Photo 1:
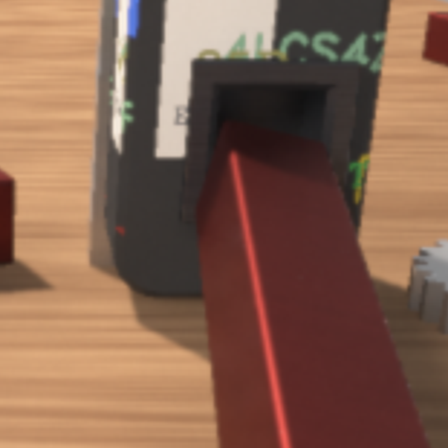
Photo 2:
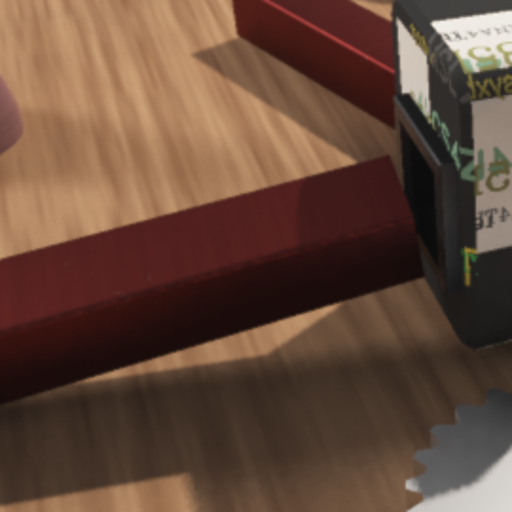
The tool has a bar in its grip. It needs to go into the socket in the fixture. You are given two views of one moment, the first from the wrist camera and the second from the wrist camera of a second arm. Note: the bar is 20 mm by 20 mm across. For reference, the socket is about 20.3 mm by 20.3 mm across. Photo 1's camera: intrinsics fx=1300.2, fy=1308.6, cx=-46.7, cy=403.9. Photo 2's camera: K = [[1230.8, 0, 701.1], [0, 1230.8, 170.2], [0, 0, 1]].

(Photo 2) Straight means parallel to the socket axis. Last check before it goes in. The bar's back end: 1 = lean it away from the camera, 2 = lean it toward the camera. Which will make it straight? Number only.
2
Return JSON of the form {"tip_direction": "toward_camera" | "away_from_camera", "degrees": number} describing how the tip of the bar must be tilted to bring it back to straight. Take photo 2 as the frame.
{"tip_direction": "away_from_camera", "degrees": 8.0}
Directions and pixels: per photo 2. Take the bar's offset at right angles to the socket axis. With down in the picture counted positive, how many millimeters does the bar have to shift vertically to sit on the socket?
-4.1 mm
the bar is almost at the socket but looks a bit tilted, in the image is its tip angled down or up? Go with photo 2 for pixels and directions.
its tip is angled up.
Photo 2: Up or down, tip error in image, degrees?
Up 4.1°
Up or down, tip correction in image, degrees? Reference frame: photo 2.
Down 4.1°
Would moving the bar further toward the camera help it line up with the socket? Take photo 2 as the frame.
Yes
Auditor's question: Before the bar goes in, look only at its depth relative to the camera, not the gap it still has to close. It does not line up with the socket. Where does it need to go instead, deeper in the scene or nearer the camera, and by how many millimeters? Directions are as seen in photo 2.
Nearer the camera, 4.8 mm
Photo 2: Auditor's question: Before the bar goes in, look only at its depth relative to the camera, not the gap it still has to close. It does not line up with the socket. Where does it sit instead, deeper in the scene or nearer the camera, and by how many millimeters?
Deeper in the scene, 4.8 mm
